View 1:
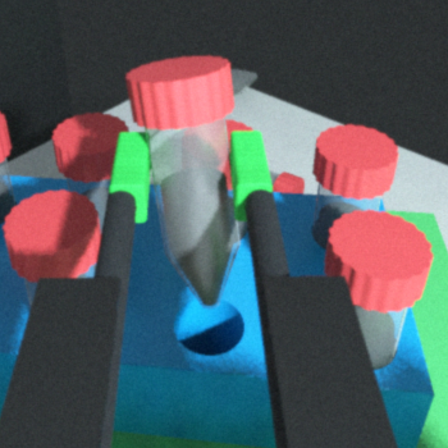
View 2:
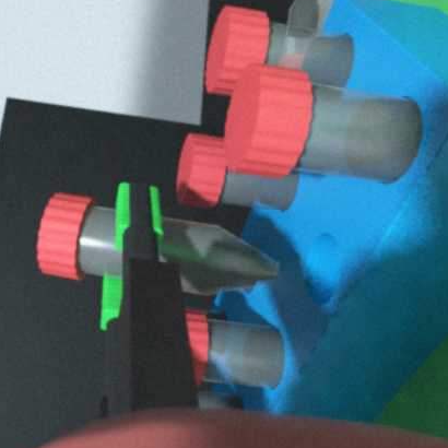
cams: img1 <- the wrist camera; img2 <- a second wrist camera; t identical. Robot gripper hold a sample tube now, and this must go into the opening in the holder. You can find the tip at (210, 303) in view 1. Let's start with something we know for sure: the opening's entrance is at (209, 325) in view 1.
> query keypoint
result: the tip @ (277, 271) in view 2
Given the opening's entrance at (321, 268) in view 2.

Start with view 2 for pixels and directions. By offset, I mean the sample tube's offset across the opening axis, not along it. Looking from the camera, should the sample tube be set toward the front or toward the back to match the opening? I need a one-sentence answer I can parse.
It should be set toward the back.

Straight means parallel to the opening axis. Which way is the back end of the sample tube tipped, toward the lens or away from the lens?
Away from the lens

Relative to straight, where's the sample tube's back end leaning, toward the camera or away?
It's leaning away from the camera.

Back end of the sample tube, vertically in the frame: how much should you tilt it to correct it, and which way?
3°, down
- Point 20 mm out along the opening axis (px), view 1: (209, 284)
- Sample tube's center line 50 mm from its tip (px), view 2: (129, 246)
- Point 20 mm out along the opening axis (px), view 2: (264, 261)
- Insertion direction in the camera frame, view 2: [0.99, 0.13, 0.07]
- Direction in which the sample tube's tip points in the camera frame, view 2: [0.97, 0.15, -0.20]
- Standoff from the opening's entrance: 1.68 cm
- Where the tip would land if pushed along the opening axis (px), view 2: (326, 277)
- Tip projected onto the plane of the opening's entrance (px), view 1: (209, 337)
